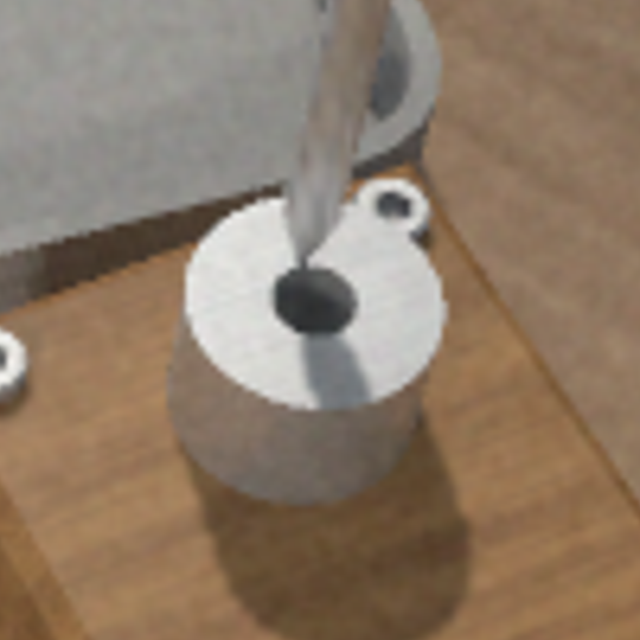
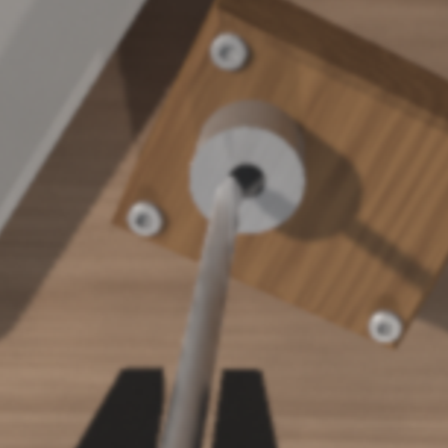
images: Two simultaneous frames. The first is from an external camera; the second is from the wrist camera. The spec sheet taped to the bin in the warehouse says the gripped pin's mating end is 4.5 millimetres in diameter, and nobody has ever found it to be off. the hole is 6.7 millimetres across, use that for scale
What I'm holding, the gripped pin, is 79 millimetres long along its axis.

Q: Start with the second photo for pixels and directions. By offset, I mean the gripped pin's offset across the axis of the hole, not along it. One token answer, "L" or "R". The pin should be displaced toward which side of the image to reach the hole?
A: R
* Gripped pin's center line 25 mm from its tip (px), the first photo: [344, 66]
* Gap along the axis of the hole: 1.5 mm
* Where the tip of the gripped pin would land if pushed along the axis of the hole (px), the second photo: [233, 174]
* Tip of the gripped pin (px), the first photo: [300, 263]
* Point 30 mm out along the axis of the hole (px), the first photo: [370, 64]
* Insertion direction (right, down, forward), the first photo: [0.01, 0.57, 0.82]
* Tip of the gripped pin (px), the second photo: [232, 178]
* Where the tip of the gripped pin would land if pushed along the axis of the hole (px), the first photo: [297, 274]
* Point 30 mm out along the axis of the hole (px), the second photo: [234, 267]
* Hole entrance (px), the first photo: [314, 300]
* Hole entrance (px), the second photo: [246, 181]
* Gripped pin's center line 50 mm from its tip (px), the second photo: [201, 343]
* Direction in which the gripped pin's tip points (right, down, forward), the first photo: [0.01, 0.57, 0.82]

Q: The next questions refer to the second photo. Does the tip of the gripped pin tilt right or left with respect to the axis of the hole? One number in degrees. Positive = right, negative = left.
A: 0
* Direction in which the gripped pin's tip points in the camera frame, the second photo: [-0.01, -0.29, 0.96]
